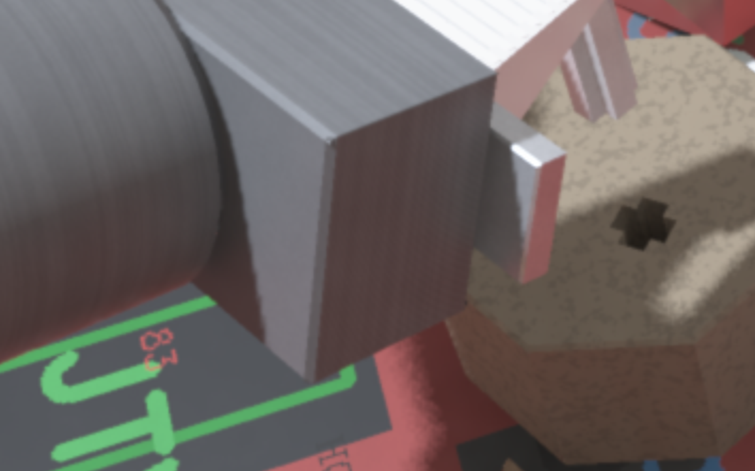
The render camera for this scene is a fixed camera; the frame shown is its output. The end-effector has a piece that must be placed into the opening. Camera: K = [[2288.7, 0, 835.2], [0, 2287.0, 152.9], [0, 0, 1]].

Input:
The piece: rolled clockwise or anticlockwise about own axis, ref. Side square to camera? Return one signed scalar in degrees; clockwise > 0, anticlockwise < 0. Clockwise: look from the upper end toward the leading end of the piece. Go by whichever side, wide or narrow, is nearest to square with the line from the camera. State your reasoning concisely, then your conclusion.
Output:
Across its leading end, its midline runs from (584, 117) to (628, 81)
Square to the camera, that would run from (576, 108) to (636, 90)
So it's rolled about 32° anticlockwise
Answer: -32
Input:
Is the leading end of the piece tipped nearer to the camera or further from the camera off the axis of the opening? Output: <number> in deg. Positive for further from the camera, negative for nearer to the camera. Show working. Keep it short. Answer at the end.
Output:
If it were straight, the piece would be seen about 40° from end-on
It's seen about 48° from end-on
Its upper end leans 48 - 40 = 8° further from the camera, so its leading end points nearer to the camera
Answer: -8
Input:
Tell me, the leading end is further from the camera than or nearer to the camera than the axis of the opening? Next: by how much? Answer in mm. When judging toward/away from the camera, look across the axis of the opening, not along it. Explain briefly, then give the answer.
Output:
Leading end at (606, 99), opening at (643, 224)
Gap along the axis ≈ 40.0 mm
Pushed straight in, it lands at (637, 225)
Its miss has a component of 0.2 px nearer to the camera
Scale that way ≈ 3.99 px/mm
Offset = 0.2 / 3.99 = 0.1 mm
Answer: Nearer, 0.1 mm
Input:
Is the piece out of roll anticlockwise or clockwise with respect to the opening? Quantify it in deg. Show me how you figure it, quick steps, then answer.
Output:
Across its leading end, its midline runs from (584, 117) to (628, 81)
Matched to the opening, that would run from (592, 120) to (620, 78)
So it's rolled about 20° clockwise
Answer: Clockwise, 20°
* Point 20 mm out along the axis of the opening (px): (628, 163)
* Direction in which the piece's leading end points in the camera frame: [0.14, 0.70, 0.70]
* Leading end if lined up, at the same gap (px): (612, 97)
